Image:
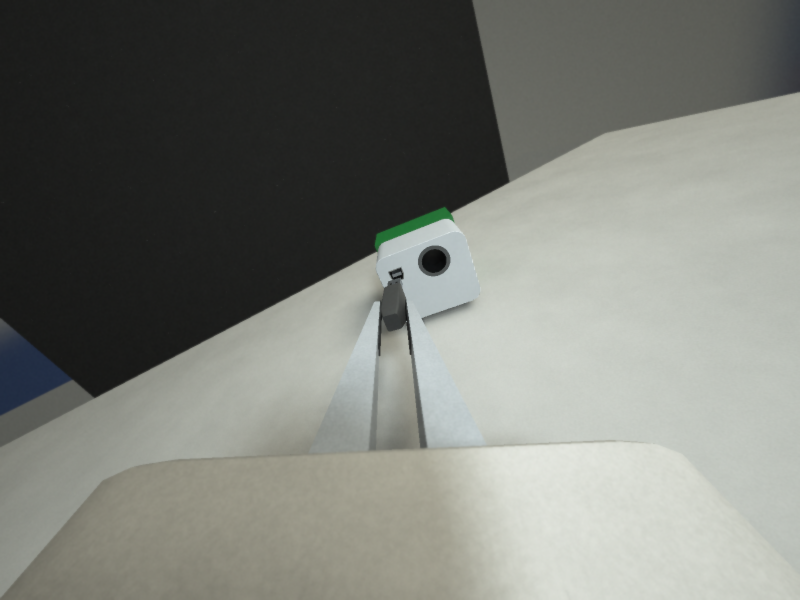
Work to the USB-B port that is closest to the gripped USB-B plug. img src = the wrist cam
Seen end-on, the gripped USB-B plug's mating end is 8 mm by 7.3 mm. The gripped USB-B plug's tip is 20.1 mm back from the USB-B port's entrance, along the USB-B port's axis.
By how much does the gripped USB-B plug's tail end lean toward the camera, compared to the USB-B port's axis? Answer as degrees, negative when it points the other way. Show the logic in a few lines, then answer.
Tip at (396, 284)
30 mm back along its center line: (393, 309)
If it were straight, that would be at (396, 307)
The difference has a component of 1.2 px away from the camera
At about 1.68 px/mm, that's 1.2 / 1.68 = 0.7 mm
Its tail end leans asin(0.7 / 30) = 1° that way, so its tip points toward the camera
Final answer: -1
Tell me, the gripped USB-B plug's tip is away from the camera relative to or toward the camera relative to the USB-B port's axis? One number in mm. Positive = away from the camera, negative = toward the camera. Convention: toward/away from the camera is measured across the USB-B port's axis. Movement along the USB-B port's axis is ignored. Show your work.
Tip at (396, 284), USB-B port at (396, 275)
Gap along the axis ≈ 20.1 mm
Pushed straight in, it lands at (395, 272)
Its miss has a component of 2.7 px toward the camera
Scale that way ≈ 1.38 px/mm
Offset = 2.7 / 1.38 = 2.0 mm
Final answer: -2.0
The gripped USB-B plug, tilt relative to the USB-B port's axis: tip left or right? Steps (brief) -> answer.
Tip at (396, 284)
30 mm back along its center line: (393, 309)
If it were straight, that would be at (396, 307)
The difference has a component of 3.1 px left
At about 1.92 px/mm, that's 3.1 / 1.92 = 1.6 mm
Its tail end leans asin(1.6 / 30) = 3° that way, so its tip points right
Final answer: Right
